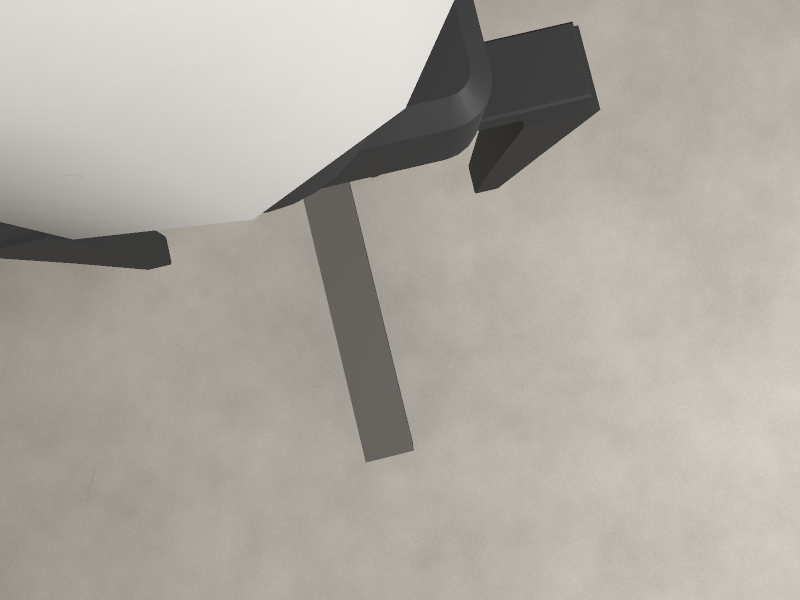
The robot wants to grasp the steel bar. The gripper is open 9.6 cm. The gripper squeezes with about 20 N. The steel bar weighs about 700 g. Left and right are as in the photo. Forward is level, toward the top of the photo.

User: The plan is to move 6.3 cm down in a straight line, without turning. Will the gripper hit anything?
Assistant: No.
